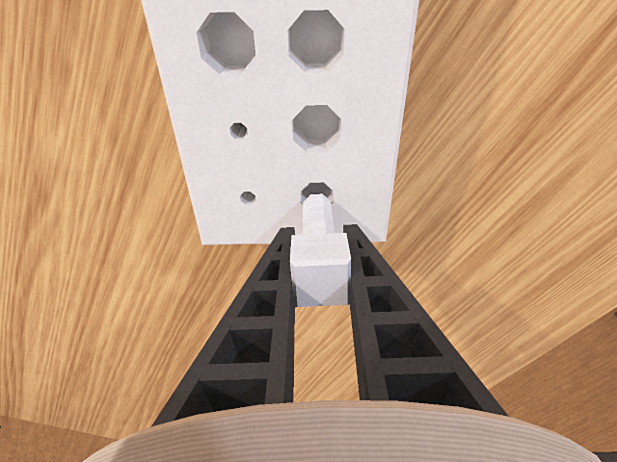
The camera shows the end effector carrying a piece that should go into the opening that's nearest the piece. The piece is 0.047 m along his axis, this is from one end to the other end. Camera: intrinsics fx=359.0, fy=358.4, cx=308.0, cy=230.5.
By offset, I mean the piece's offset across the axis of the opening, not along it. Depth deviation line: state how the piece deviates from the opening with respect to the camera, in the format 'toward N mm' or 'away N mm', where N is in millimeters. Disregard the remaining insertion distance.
away 2 mm
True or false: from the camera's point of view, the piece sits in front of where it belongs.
False
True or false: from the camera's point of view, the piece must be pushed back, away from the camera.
False
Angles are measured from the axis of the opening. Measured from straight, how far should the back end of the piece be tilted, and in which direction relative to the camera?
6°, away from the camera
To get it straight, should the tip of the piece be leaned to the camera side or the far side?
Lean it 6° to the camera side.
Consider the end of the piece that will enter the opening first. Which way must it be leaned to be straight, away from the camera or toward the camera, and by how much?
Toward the camera, 6°
